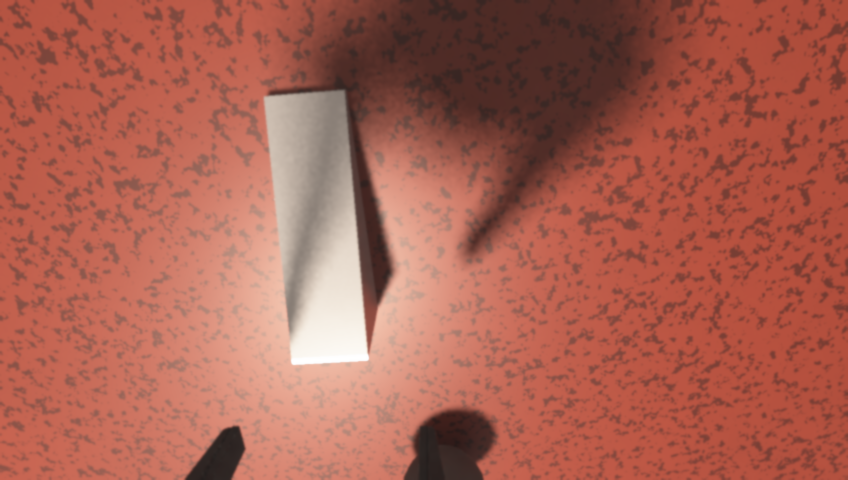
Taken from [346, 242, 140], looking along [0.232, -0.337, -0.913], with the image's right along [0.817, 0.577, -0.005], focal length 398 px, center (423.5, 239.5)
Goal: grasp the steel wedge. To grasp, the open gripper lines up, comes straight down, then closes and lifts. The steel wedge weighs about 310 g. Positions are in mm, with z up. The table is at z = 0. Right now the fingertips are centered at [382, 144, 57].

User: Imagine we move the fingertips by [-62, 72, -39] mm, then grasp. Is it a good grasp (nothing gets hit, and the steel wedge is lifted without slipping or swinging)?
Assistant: No

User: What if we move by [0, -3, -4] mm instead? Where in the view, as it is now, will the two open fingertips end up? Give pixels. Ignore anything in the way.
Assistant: [245, 430] and [414, 430]

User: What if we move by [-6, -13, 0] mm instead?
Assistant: [208, 453] and [379, 453]

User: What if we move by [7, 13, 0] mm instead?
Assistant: [285, 421] and [465, 421]

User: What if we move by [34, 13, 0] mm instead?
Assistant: [364, 458] and [535, 458]

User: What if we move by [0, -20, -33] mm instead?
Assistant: [257, 393] and [391, 392]

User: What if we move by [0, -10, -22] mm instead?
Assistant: [258, 398] and [405, 398]

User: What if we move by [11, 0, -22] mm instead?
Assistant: [299, 395] and [446, 395]
